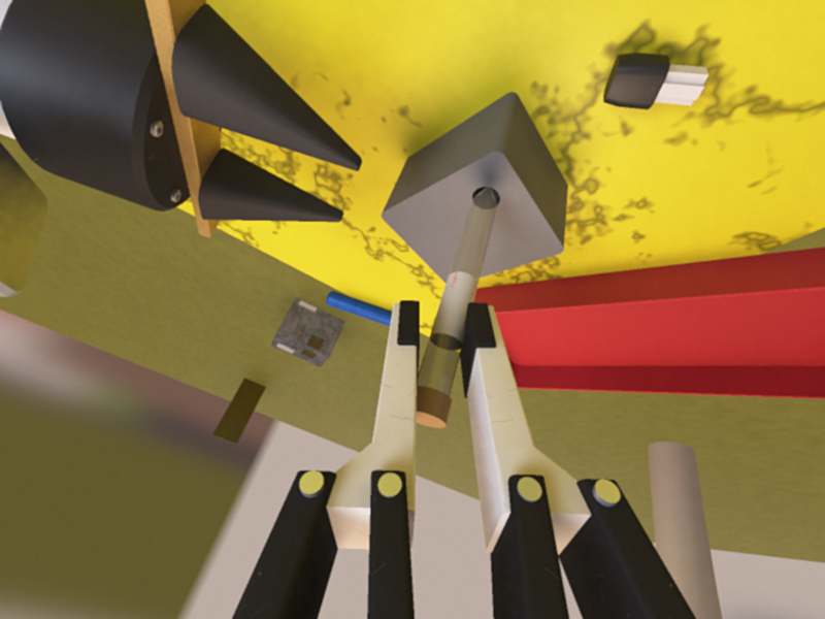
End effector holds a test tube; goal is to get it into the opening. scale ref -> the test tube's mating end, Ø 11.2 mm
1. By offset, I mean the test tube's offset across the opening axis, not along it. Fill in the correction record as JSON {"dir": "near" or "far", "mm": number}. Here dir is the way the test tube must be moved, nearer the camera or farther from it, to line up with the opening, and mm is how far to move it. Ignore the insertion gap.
{"dir": "far", "mm": 6.7}

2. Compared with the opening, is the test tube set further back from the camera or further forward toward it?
Further forward

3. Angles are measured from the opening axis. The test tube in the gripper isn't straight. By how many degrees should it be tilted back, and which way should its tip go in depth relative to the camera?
3°, tip away from the camera
